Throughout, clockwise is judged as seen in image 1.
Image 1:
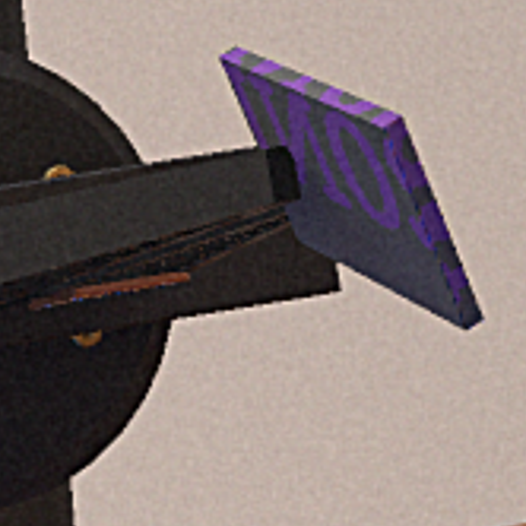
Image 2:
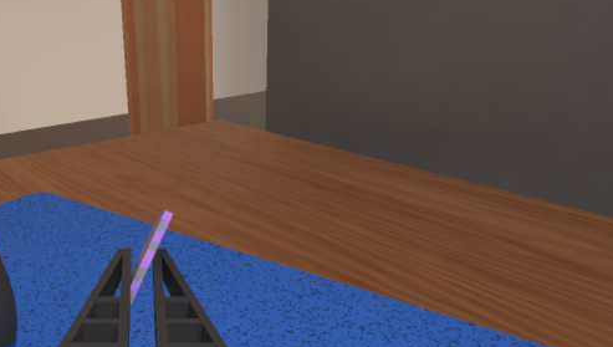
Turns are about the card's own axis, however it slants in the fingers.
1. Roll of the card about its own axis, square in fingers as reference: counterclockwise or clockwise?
counterclockwise
